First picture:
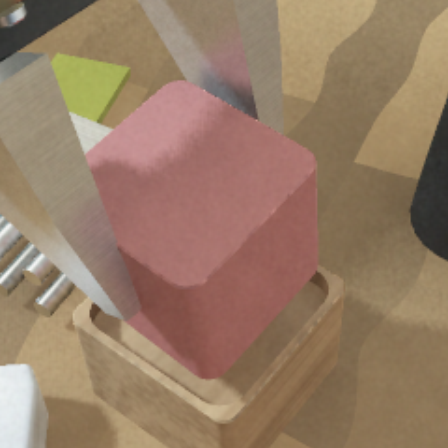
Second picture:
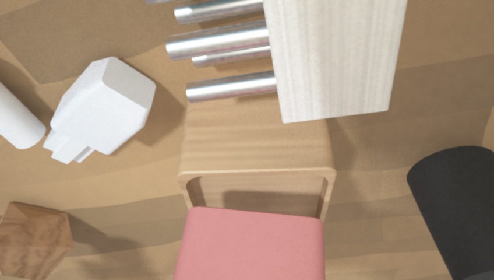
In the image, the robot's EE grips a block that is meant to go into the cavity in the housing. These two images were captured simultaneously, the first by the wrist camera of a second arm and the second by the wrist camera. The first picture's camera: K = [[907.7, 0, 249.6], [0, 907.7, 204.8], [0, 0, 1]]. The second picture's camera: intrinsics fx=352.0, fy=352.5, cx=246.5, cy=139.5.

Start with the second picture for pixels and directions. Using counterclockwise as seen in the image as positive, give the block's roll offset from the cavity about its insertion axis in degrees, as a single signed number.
-3

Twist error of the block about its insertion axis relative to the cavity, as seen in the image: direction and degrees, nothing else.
clockwise 3°

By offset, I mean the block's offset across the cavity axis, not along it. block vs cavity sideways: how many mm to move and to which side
1.1 mm, right

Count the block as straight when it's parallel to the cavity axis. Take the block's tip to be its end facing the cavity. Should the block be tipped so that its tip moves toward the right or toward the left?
Its tip should move toward the left.

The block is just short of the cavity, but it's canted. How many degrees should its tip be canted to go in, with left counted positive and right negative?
+6°

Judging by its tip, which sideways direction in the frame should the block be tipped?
Left
